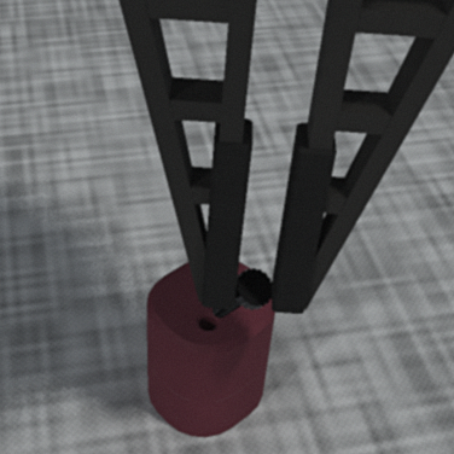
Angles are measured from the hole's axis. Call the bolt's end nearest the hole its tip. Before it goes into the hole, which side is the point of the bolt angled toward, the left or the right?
It's angled toward the left.
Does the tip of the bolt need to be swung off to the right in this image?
Yes.
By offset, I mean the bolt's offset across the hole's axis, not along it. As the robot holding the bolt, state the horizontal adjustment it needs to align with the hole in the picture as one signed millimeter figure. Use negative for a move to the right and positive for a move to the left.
+2.0 mm
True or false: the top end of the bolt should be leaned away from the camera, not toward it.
True
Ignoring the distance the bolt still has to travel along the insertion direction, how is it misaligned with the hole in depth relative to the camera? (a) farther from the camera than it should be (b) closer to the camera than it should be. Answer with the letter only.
b
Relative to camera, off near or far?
Near
